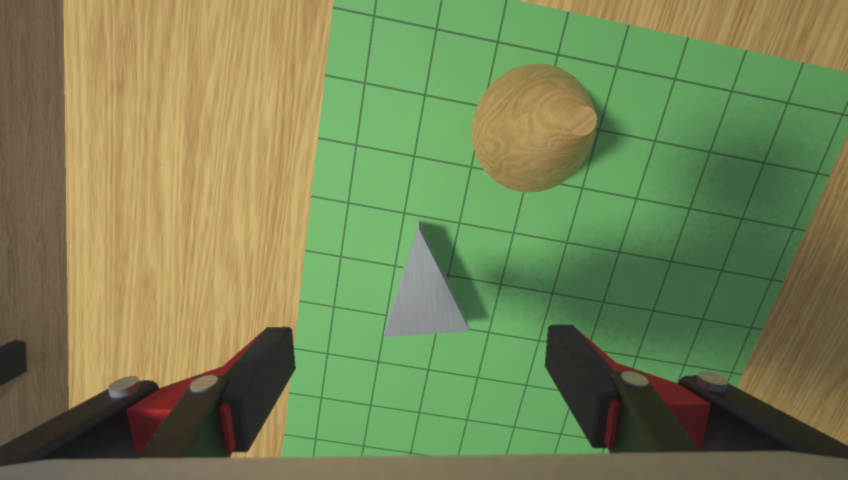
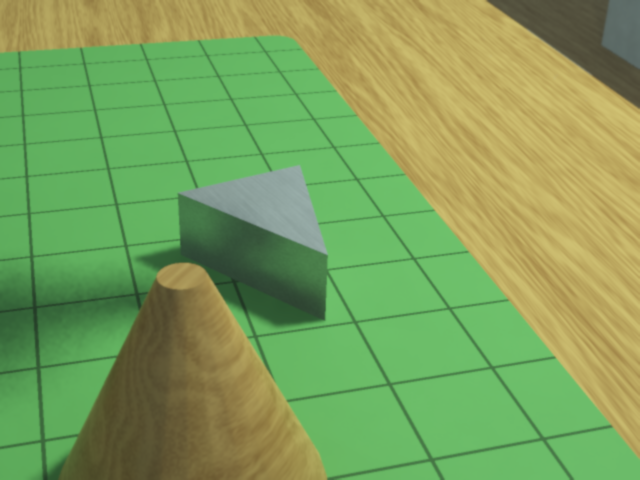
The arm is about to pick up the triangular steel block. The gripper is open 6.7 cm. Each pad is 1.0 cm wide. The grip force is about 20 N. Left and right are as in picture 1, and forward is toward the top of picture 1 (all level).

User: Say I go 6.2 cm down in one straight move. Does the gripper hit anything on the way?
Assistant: No.
